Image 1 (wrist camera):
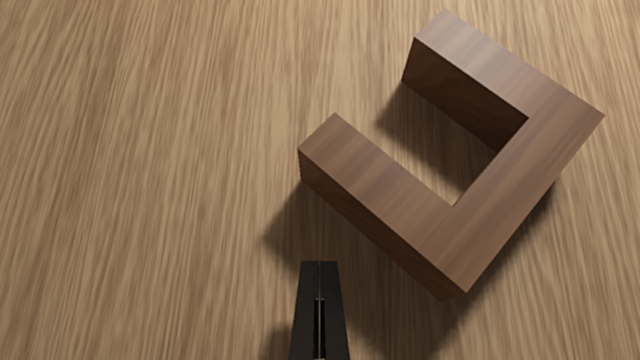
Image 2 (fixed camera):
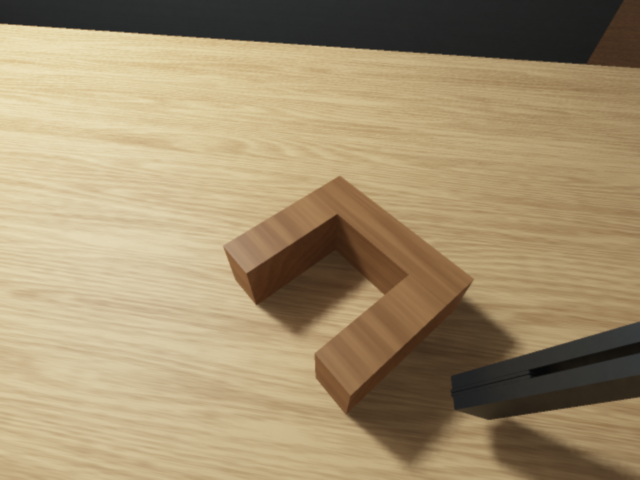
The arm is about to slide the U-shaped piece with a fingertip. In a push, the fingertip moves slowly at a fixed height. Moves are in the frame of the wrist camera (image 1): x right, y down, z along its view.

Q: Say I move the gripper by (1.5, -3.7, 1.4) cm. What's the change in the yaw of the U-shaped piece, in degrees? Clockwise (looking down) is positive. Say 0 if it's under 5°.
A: 15

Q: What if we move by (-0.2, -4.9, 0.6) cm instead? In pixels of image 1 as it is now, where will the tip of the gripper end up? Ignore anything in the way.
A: (313, 138)

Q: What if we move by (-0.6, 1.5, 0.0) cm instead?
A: (301, 328)

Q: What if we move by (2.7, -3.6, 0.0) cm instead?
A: (401, 175)

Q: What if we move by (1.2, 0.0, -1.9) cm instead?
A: (362, 300)
